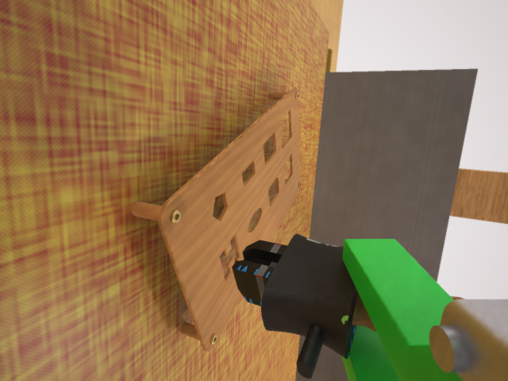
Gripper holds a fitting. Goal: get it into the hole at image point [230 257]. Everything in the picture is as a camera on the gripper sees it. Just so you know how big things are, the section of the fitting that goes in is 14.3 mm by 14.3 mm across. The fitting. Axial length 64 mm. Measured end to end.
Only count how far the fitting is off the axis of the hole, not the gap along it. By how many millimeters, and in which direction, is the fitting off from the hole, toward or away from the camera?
32.3 mm toward the camera
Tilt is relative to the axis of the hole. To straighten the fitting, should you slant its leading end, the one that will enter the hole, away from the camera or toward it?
toward
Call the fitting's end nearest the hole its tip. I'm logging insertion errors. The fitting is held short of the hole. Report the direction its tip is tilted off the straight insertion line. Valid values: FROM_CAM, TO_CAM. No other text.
FROM_CAM
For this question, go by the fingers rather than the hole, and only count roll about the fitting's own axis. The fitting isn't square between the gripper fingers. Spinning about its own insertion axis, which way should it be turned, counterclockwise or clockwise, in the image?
clockwise
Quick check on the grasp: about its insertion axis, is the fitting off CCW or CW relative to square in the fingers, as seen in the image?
CCW
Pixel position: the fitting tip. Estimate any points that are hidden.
(242, 267)
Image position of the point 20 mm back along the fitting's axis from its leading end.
(298, 282)
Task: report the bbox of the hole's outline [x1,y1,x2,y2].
[221, 235, 239, 279]
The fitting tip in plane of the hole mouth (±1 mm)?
No
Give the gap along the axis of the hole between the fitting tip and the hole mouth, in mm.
20.1 mm
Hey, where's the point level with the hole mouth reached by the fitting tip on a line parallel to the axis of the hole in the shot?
(192, 254)
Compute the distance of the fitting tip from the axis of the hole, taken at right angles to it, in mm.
32.4 mm
